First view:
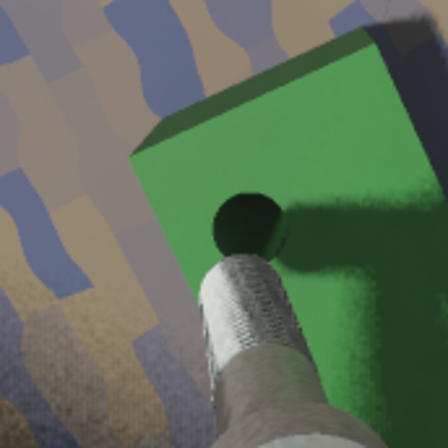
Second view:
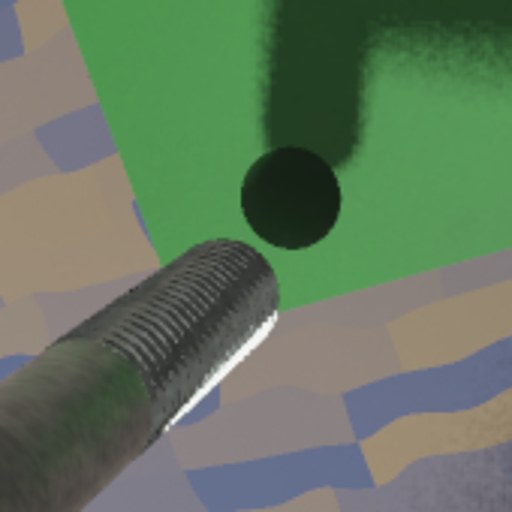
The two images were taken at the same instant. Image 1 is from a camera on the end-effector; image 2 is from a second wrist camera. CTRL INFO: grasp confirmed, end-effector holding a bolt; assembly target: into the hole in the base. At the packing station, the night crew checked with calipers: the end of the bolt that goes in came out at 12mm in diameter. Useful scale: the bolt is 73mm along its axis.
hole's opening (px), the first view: (250, 229)
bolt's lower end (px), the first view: (241, 294)
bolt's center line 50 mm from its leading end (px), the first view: (278, 437)
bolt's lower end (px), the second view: (225, 294)
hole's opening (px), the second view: (290, 199)
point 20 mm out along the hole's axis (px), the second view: (236, 256)
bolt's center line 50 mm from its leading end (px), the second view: (29, 454)
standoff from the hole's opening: 30.8 mm
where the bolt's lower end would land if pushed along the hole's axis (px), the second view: (309, 201)
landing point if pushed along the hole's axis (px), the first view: (250, 244)
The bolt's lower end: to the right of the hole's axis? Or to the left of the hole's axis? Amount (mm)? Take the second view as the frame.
right, 2.4 mm
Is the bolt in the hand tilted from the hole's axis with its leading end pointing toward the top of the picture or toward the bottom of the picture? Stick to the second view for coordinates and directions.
down
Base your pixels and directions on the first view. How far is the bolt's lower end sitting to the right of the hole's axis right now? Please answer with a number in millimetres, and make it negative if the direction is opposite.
0.1
